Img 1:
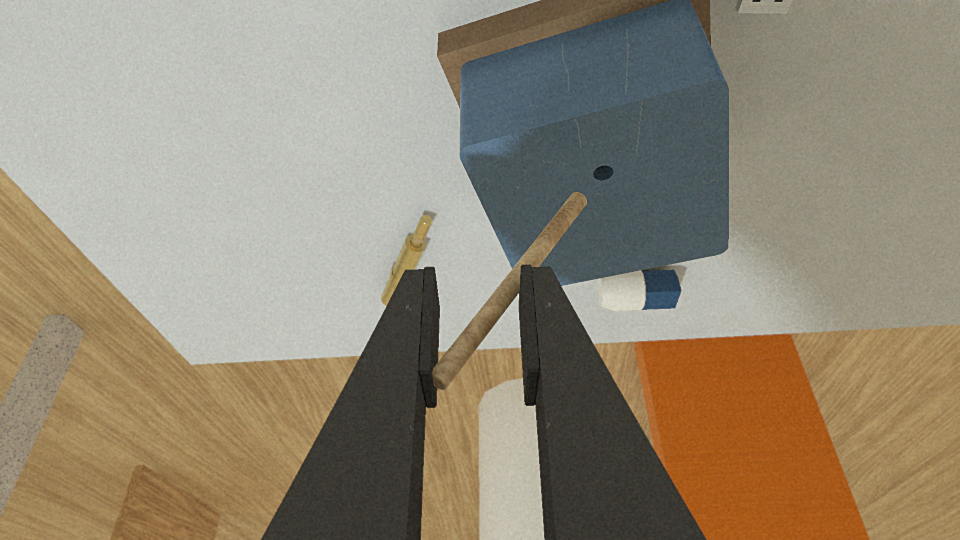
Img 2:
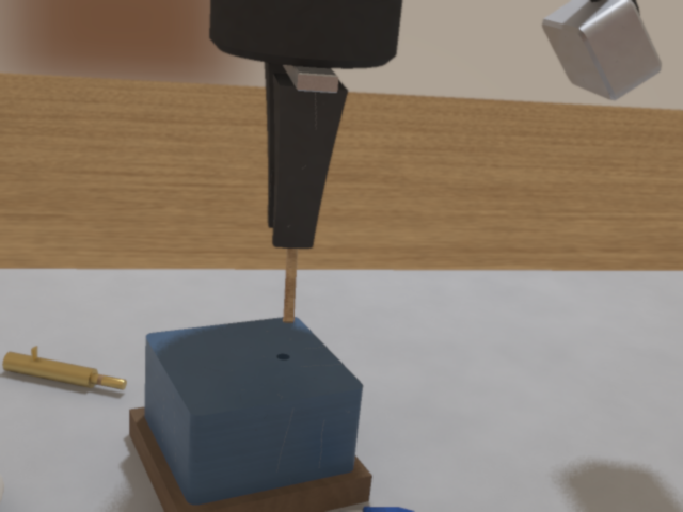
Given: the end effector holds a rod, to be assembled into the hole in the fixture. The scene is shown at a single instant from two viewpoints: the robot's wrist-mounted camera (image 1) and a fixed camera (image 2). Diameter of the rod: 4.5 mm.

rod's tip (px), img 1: (579, 198)
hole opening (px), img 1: (603, 173)
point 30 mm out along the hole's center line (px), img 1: (620, 261)
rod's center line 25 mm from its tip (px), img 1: (530, 261)
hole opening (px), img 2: (283, 356)
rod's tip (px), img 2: (288, 322)
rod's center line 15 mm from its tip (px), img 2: (290, 285)
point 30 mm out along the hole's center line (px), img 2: (288, 286)
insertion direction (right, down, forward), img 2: [-0.09, 0.93, 0.35]
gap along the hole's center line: 11.3 mm
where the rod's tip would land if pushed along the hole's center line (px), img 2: (286, 347)
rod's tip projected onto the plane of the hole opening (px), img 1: (574, 168)
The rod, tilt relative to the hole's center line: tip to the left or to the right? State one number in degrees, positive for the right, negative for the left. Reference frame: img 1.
31
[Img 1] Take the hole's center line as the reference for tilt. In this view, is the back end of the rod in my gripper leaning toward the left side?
Yes
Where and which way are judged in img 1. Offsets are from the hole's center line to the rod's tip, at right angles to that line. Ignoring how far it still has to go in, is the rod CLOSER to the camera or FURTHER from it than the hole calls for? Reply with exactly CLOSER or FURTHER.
CLOSER
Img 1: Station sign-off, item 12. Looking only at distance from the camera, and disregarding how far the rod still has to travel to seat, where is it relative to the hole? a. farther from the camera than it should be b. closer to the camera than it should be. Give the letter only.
b
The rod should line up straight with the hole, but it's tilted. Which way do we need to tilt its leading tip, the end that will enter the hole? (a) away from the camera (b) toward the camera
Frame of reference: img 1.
b
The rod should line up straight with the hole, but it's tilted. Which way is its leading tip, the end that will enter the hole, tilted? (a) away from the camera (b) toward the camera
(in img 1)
a
